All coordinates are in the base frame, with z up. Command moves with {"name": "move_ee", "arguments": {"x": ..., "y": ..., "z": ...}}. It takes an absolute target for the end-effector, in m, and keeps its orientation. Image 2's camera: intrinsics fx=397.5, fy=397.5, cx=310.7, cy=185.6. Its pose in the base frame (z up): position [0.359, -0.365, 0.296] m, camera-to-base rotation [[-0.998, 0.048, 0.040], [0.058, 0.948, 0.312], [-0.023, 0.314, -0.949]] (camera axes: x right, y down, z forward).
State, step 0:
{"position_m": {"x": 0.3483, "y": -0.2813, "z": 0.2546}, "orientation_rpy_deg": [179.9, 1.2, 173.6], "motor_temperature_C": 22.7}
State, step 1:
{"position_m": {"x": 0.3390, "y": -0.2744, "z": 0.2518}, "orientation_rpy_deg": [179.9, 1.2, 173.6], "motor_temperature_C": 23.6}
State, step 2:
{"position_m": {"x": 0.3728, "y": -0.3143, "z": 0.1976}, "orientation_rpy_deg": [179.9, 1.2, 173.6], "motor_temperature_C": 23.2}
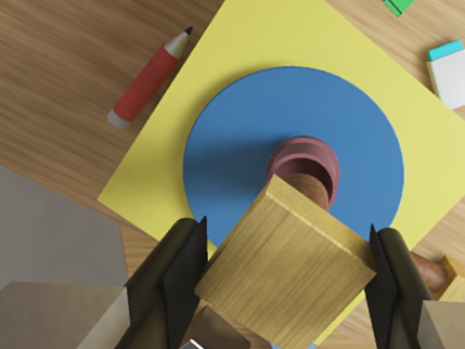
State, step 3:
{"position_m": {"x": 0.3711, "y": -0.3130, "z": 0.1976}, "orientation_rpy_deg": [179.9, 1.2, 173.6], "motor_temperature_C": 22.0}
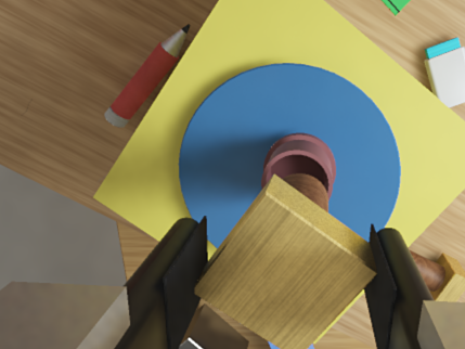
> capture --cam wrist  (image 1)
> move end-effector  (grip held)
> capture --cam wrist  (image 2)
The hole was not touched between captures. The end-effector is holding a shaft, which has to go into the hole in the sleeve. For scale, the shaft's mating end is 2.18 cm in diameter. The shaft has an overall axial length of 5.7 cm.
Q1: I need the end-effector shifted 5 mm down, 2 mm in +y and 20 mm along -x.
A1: {"name": "move_ee", "arguments": {"x": 0.3511, "y": -0.3110, "z": 0.1926}}
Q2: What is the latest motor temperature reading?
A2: 22.0 C
